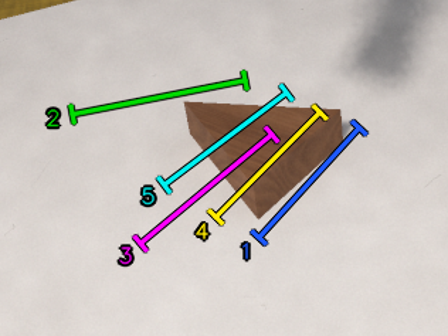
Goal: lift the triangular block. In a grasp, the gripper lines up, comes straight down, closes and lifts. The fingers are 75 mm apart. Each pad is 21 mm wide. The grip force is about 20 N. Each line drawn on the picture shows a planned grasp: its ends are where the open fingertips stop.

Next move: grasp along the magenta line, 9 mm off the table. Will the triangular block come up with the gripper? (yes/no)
no
